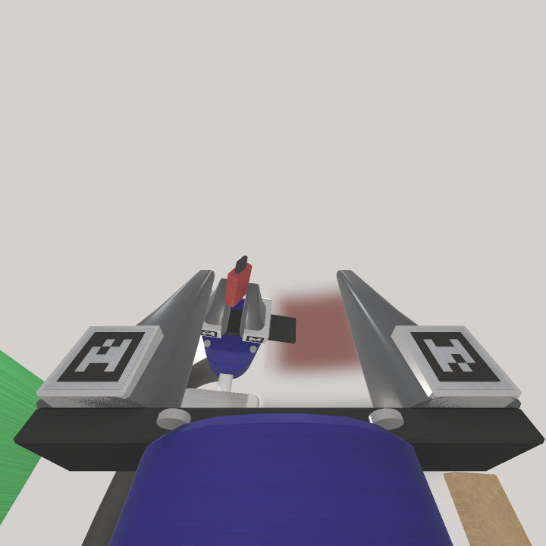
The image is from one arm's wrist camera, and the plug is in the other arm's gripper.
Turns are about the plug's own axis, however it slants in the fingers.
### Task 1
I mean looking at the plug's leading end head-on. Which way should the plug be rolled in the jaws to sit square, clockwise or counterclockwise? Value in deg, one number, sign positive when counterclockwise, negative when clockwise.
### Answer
27
